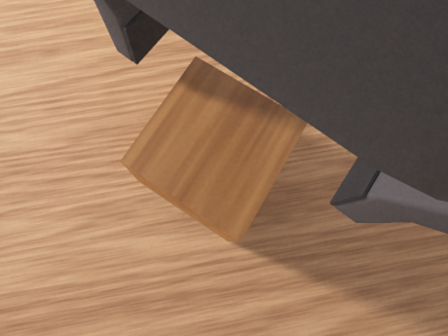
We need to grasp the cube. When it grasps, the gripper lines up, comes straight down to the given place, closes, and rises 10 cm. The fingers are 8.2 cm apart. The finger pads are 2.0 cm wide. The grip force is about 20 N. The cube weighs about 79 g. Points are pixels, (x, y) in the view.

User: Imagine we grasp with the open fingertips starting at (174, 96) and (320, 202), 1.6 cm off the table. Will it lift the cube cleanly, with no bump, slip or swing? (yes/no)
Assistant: yes
